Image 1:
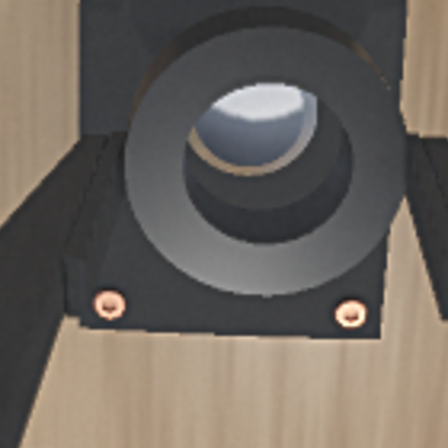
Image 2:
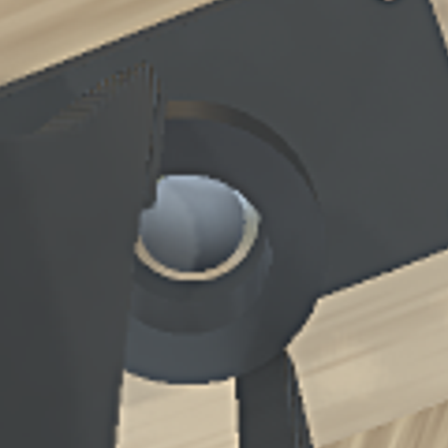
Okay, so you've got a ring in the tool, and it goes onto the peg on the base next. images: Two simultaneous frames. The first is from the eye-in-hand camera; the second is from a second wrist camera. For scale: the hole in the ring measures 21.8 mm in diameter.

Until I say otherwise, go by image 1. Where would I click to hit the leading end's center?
(262, 135)
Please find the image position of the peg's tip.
(248, 115)
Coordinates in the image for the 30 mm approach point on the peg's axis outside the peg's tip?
(250, 190)
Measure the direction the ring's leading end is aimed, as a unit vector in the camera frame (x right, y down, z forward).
[-0.07, -0.21, 0.98]
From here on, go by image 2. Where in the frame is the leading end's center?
(188, 229)
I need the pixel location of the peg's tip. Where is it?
(191, 223)
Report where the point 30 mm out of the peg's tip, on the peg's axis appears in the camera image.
(187, 305)
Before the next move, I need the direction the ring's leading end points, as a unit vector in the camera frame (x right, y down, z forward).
[0.02, -0.17, 0.99]
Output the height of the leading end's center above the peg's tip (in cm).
0.8
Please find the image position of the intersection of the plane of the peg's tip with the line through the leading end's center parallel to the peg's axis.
(189, 211)
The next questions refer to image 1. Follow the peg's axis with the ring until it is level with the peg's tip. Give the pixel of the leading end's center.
(261, 118)
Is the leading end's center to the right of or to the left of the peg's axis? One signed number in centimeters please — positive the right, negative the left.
0.2
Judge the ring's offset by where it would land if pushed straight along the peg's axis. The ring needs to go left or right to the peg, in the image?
Left
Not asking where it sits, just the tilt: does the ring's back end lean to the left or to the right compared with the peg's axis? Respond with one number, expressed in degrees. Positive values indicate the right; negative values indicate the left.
3
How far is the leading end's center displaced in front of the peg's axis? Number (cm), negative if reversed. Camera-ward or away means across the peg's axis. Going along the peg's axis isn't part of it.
-0.1
